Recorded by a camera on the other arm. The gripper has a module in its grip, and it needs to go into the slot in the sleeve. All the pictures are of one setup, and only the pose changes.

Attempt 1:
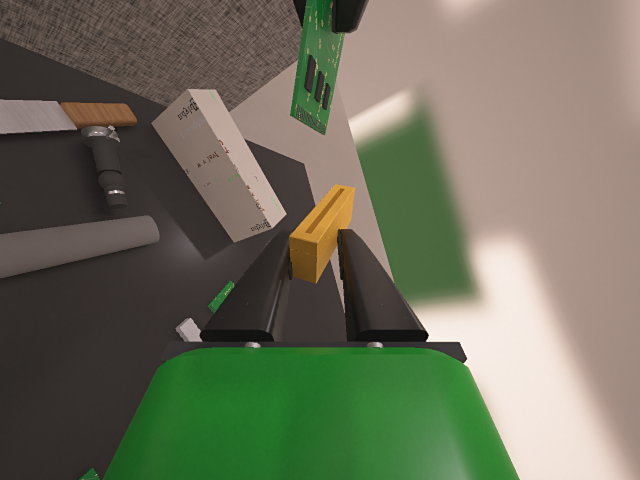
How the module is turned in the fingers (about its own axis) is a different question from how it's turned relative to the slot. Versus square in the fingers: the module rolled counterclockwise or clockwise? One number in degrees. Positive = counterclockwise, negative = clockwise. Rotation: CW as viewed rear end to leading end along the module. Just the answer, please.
1
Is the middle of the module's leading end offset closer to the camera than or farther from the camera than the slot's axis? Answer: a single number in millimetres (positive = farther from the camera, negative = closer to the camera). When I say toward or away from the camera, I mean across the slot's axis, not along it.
2.9
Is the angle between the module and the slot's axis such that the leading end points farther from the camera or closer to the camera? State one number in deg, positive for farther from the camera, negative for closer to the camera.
-16
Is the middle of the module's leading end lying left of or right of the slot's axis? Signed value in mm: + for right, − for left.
-8.9
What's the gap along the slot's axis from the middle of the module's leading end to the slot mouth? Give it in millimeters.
37.0 mm

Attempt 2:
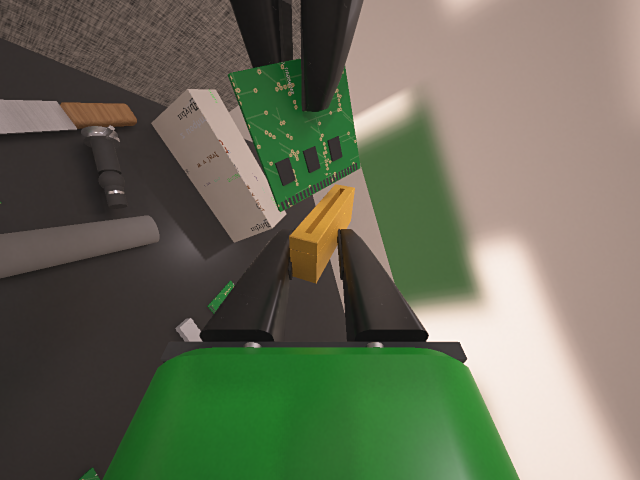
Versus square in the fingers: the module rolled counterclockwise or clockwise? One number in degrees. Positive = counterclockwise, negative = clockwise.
-28
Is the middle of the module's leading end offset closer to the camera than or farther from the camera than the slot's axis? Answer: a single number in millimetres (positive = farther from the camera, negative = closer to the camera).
-4.1
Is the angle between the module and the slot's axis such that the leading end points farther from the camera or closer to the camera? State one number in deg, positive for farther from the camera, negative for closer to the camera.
-2
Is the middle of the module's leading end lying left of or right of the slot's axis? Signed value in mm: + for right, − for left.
-2.6
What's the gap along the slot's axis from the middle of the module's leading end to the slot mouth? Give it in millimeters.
12.3 mm
